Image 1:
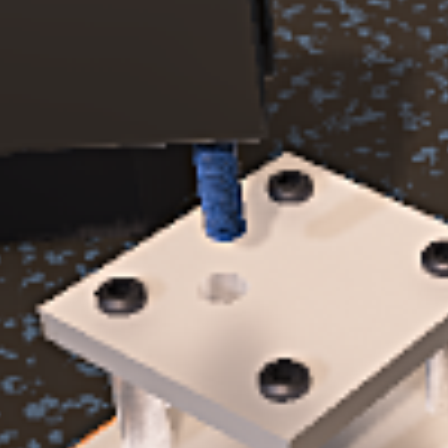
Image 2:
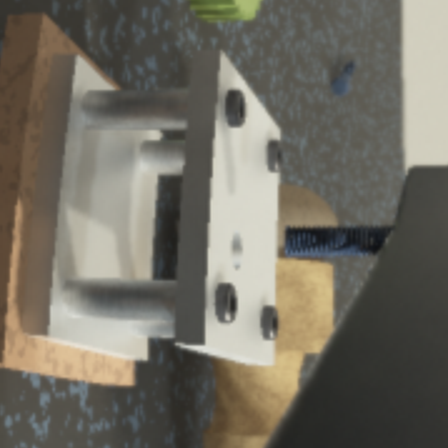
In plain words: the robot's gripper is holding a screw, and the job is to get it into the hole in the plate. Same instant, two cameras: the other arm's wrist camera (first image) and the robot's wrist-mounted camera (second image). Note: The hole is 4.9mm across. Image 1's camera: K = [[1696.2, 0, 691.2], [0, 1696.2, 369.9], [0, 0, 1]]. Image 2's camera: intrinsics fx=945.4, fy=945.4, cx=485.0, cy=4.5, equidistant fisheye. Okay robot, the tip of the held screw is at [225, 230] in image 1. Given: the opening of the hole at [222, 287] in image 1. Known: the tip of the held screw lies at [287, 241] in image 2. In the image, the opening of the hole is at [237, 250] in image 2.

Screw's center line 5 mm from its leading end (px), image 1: [220, 188]
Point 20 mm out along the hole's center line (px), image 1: [199, 114]
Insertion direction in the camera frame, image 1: [-0.07, 0.76, 0.64]
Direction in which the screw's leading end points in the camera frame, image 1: [-0.07, 0.76, 0.65]
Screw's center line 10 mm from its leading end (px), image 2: [367, 240]
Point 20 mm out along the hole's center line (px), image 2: [397, 249]
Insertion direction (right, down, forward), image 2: [-1.00, 0.04, 0.01]
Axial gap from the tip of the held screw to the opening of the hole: 6.3 mm
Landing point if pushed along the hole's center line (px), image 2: [237, 240]
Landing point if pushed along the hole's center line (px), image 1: [232, 282]

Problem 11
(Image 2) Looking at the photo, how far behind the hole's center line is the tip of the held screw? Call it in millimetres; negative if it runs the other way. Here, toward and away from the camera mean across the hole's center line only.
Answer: 0.4

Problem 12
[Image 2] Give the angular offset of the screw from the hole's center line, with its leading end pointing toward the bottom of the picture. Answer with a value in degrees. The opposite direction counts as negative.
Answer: 0

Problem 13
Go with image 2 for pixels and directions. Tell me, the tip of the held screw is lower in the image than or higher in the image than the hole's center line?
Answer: Higher

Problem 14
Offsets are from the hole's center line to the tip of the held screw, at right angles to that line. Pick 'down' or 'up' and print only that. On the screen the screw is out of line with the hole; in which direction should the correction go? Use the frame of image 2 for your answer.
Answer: down

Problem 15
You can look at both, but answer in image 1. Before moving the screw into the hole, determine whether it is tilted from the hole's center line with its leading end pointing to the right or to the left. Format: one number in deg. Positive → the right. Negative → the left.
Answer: 0
